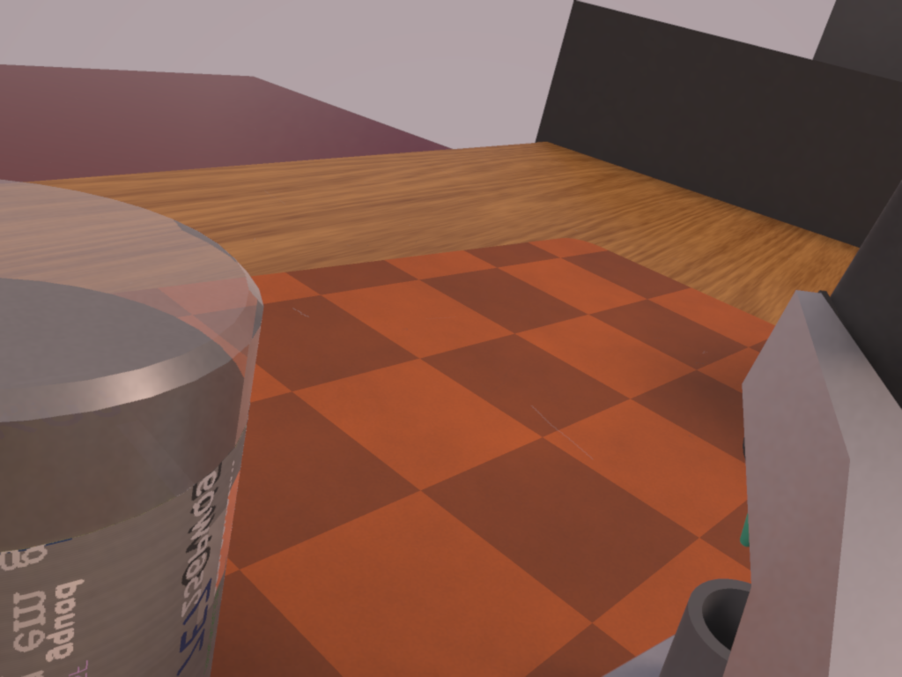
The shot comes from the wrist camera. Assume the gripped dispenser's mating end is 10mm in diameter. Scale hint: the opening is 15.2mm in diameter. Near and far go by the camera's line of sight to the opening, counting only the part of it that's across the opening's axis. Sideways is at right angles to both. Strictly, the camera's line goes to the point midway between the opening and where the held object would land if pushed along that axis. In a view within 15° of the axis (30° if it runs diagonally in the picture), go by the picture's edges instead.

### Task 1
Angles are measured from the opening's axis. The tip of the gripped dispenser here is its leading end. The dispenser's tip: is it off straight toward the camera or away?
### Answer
Away, by 12°.

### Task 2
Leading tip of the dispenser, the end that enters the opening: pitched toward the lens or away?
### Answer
Away

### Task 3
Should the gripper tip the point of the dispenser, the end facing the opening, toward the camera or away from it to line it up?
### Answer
Toward the camera

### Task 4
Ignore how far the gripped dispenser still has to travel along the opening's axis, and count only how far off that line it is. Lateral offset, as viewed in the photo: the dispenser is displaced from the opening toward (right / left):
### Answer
Left

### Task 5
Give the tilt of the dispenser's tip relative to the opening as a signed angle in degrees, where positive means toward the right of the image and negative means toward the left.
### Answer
-8°

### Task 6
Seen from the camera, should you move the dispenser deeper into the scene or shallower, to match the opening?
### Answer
Shallower

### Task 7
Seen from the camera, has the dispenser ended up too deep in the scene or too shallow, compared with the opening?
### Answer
Too deep

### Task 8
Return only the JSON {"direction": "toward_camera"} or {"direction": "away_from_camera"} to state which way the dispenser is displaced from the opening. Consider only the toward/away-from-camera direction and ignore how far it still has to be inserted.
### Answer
{"direction": "away_from_camera"}
